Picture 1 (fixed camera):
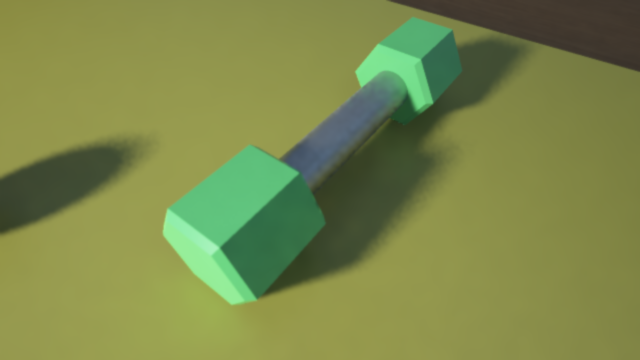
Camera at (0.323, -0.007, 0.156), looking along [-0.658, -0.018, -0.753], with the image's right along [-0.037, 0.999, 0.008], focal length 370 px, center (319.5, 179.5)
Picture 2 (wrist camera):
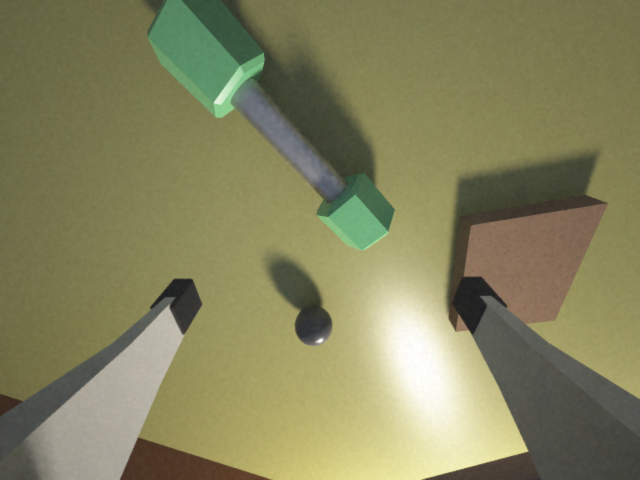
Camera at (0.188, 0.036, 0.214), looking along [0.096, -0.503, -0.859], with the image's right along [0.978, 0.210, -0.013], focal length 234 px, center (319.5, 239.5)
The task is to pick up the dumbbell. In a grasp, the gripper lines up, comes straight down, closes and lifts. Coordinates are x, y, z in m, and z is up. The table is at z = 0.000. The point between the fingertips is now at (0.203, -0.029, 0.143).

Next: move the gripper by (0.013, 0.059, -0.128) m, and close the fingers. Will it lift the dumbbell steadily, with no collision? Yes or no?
No

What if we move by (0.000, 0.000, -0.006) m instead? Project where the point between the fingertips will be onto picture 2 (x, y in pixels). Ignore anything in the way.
(325, 281)

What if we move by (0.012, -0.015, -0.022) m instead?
(340, 286)
